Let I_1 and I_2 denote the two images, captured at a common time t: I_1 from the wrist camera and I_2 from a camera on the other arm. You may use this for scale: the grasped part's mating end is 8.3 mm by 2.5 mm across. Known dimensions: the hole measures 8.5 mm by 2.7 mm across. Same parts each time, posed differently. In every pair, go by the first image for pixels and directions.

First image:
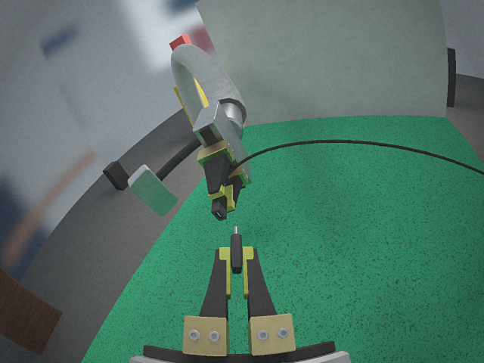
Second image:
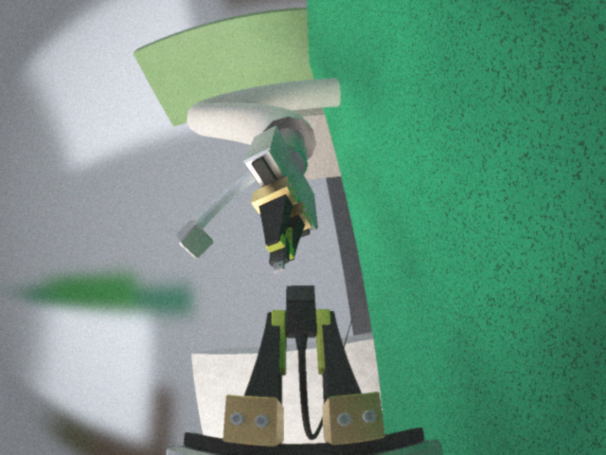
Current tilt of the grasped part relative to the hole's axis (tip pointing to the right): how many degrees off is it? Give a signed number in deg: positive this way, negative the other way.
0
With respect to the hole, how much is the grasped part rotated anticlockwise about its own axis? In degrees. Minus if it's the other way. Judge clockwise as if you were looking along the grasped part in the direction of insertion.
-25
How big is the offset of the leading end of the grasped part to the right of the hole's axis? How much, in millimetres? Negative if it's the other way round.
12.0
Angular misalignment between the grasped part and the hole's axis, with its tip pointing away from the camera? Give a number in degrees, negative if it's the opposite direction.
0

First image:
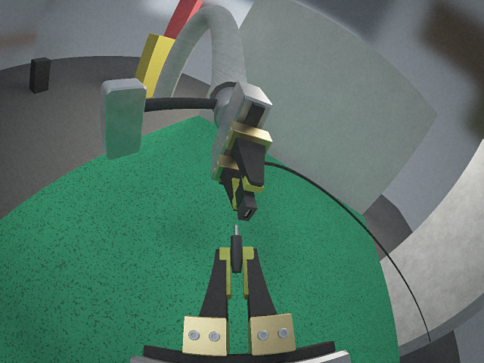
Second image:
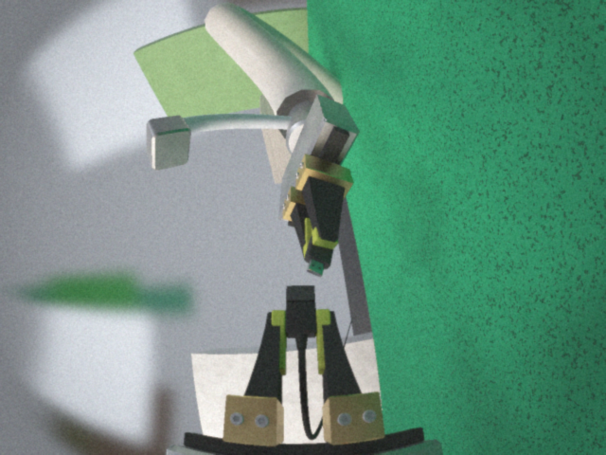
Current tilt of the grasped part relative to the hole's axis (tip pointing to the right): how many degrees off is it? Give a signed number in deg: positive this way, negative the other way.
6
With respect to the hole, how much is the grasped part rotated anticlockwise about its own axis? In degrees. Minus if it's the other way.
21
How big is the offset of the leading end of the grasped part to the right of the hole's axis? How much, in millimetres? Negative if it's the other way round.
-7.7
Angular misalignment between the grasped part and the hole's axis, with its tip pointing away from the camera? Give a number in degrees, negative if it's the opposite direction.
-13

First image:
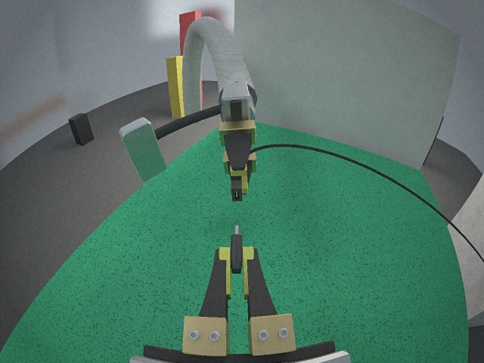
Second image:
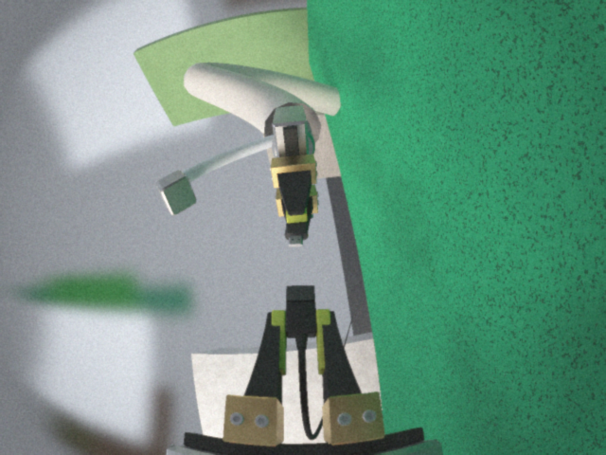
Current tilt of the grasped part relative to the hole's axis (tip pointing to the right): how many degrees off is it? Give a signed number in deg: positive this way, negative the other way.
1
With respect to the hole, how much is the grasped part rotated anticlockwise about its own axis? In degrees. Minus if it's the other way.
-4
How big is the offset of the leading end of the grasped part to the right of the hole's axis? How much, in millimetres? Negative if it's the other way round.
-0.1
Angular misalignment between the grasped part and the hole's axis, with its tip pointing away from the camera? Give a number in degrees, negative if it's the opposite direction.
-4

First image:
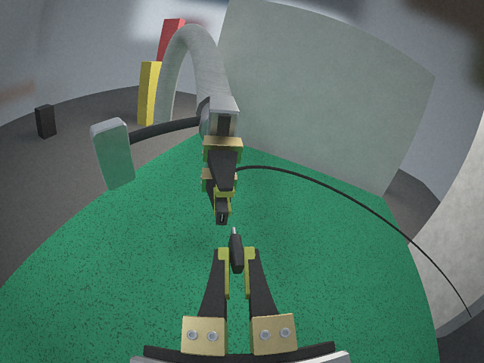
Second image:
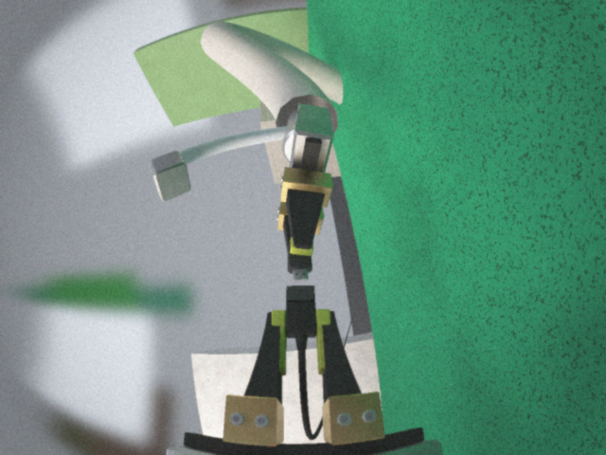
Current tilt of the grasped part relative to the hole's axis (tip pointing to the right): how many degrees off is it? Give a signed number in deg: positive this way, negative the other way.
0
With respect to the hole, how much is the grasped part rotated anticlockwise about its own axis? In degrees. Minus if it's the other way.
-1
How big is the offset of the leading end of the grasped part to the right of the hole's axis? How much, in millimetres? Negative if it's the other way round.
5.8
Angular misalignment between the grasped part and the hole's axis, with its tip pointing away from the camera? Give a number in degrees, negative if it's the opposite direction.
2

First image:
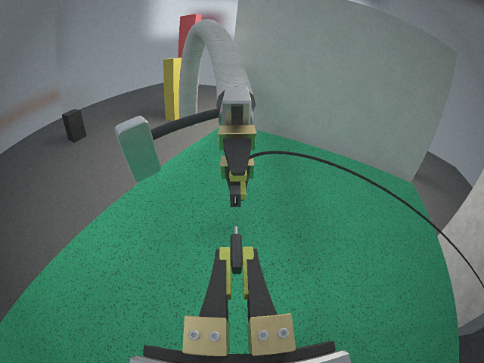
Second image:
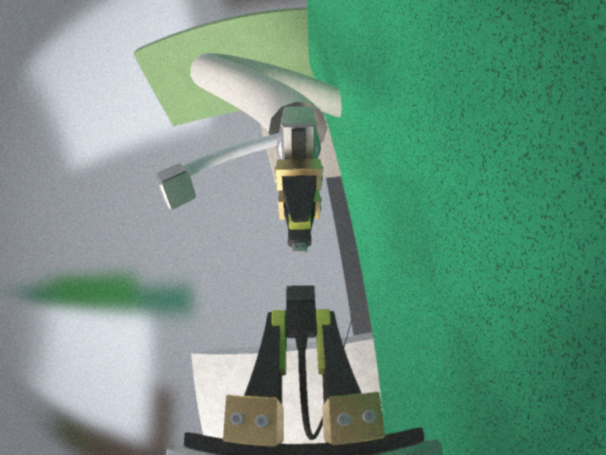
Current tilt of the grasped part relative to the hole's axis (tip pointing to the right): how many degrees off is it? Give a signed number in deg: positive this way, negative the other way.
0
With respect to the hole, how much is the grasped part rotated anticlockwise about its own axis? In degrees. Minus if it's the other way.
0
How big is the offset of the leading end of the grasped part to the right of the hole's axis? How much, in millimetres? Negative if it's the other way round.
0.0
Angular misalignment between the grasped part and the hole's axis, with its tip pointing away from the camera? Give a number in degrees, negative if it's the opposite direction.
0

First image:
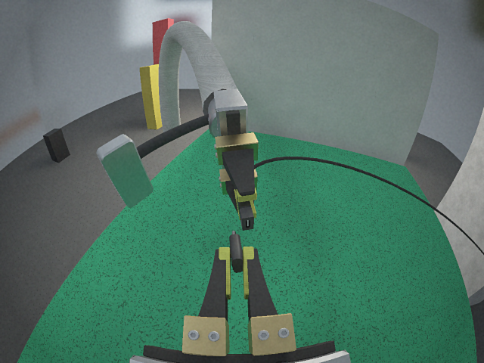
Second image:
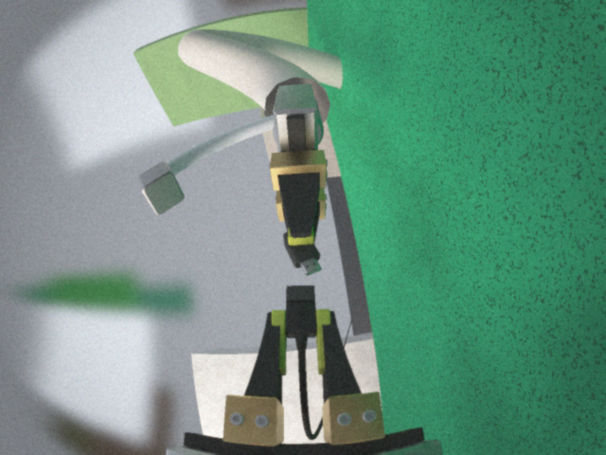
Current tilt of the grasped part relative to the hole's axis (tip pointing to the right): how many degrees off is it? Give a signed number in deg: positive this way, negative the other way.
1
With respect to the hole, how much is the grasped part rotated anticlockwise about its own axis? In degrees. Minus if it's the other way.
-3
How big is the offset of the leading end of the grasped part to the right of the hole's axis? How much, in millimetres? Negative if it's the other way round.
-9.9
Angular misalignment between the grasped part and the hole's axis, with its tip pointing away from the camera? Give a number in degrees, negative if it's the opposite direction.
21
